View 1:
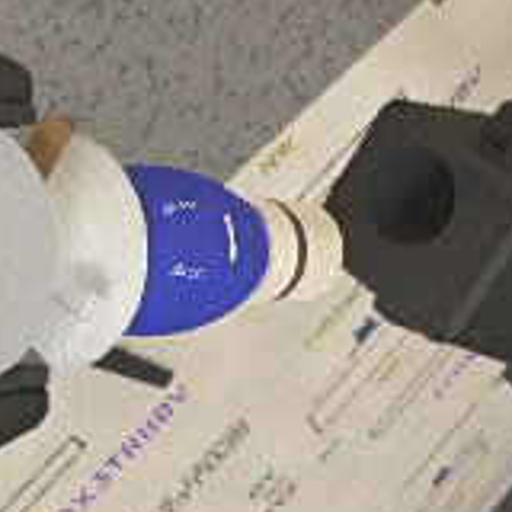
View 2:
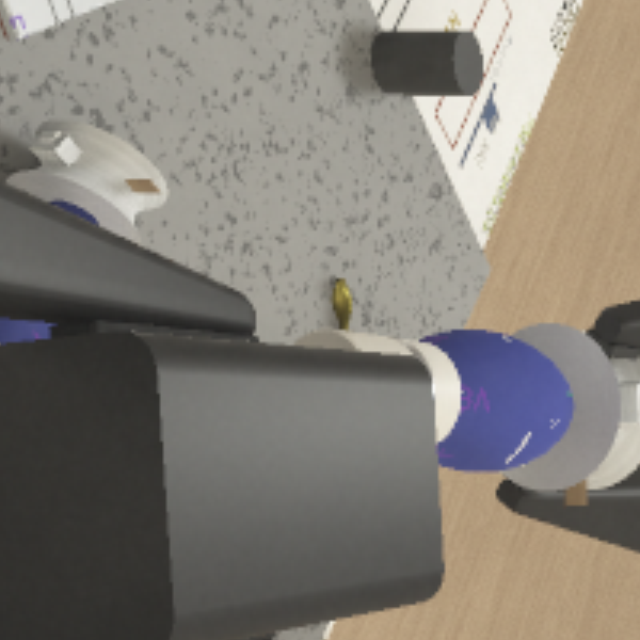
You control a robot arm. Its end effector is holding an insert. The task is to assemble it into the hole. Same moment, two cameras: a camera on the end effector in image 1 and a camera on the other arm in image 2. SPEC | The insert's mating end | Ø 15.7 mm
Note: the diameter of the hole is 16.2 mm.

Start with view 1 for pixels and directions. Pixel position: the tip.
[301, 250]
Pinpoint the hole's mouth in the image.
[409, 195]
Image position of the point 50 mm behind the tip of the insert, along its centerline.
[88, 251]
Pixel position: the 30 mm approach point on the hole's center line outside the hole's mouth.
[311, 193]
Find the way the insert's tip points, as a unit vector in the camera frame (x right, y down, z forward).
[0.39, -0.03, 0.92]
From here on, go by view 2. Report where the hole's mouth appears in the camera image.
[319, 507]
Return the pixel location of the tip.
[321, 387]
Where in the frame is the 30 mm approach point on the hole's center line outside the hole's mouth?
[459, 495]
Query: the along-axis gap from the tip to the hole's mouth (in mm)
9.7 mm
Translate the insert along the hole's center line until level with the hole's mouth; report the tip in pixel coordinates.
[269, 385]
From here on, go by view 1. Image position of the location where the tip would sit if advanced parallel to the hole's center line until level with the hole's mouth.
[332, 249]
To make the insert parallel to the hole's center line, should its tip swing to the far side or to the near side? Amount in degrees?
Near side, 0.7°
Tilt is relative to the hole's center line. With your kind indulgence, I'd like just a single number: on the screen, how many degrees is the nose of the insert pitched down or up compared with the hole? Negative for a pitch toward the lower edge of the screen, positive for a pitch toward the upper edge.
-1.5°
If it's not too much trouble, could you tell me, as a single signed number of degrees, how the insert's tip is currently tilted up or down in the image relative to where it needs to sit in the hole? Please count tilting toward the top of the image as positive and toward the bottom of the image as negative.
-1.5°
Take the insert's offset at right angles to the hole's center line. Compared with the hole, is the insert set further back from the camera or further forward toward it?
Further back
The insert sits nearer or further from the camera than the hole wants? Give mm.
Further, 14.4 mm.
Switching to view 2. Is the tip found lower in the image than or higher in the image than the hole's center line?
Higher
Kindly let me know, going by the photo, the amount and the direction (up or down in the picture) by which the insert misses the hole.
Up, 15.1 mm
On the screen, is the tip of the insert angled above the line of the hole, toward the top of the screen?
Yes
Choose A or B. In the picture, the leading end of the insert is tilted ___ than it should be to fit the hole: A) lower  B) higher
B
